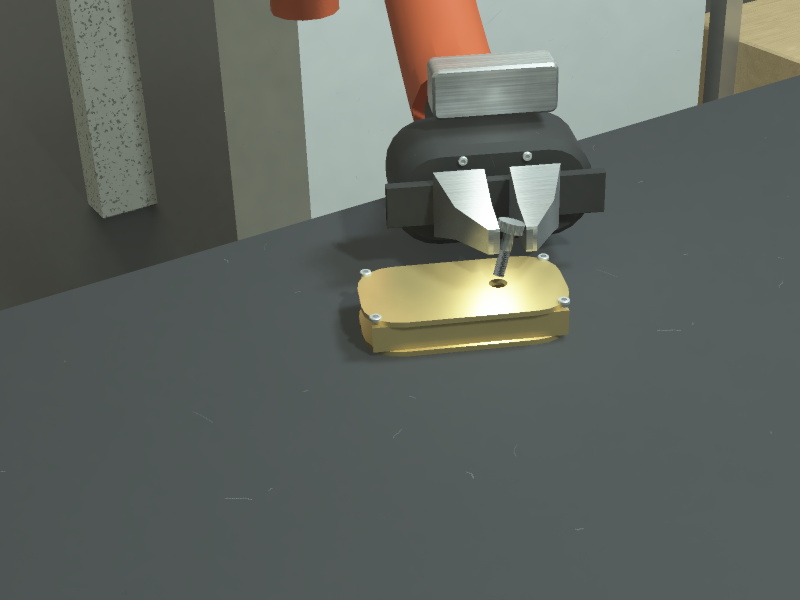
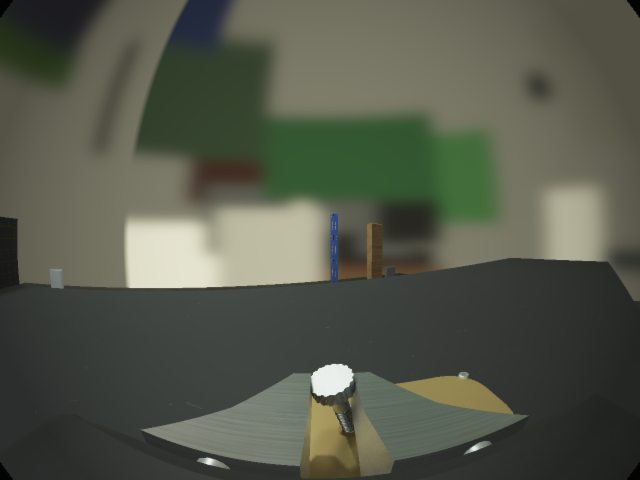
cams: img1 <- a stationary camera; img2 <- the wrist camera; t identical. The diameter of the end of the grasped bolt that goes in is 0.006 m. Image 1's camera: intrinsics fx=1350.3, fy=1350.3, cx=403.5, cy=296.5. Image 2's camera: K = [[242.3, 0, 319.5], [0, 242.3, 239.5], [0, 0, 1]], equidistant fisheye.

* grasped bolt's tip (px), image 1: [498, 275]
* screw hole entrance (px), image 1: [498, 283]
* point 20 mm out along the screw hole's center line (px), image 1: [498, 247]
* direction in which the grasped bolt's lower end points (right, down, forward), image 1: [-0.23, 0.93, 0.28]
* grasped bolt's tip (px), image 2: [350, 427]
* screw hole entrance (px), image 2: [350, 429]
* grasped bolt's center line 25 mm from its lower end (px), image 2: [333, 386]
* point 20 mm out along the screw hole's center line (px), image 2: [353, 390]
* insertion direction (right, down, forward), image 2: [0.00, 1.00, 0.00]
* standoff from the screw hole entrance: 3.4 mm
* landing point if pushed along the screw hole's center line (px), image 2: [349, 433]
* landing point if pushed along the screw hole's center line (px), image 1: [498, 281]

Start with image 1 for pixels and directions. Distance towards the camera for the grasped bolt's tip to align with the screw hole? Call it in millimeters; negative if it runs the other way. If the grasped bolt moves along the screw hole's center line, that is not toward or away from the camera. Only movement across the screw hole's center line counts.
+2.1

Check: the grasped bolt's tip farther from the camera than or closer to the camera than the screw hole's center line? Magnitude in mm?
farther, 2.1 mm

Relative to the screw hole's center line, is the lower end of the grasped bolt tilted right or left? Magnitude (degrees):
left, 14 degrees

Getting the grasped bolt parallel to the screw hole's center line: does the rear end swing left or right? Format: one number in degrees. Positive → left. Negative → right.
+14

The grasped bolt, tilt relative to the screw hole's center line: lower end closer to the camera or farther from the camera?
closer

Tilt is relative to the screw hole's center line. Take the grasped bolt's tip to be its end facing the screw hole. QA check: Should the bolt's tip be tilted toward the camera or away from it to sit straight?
The tip should be tilted 14° away from the camera.

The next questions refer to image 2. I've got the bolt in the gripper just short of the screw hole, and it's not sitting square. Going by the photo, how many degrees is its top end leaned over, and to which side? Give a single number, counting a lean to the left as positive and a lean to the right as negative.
14°

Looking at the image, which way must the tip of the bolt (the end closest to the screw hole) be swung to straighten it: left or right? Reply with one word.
left
